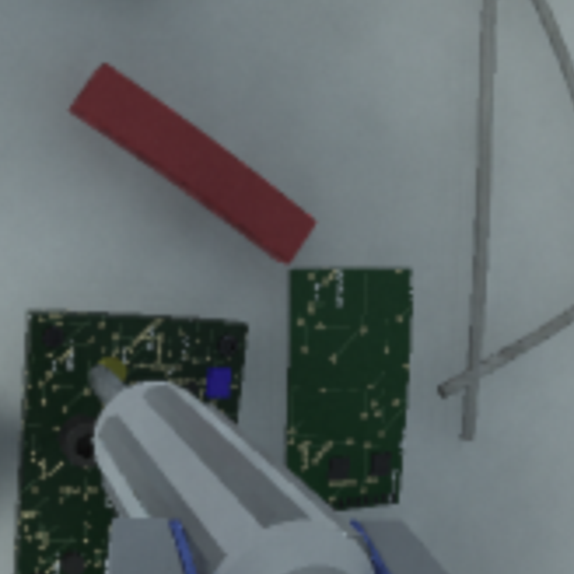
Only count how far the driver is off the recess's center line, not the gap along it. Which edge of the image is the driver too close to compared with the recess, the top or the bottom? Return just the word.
top
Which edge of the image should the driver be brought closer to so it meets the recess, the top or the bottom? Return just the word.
bottom
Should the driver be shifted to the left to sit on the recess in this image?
Yes
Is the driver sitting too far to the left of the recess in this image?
No
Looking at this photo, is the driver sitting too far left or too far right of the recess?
It's sitting too far right.
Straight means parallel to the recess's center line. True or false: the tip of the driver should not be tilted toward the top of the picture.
True
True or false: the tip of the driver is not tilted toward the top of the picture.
False
